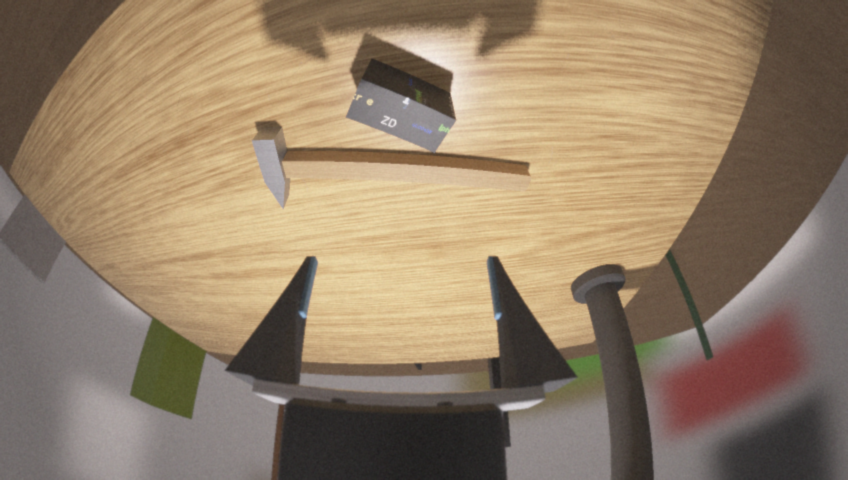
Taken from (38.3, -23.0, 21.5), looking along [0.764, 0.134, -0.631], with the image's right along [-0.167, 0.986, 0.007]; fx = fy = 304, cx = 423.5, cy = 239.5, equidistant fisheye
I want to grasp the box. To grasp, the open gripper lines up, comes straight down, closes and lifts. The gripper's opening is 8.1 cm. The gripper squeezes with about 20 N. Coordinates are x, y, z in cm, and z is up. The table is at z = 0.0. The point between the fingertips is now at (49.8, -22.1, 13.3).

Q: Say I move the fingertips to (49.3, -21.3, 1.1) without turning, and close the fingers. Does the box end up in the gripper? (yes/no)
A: no
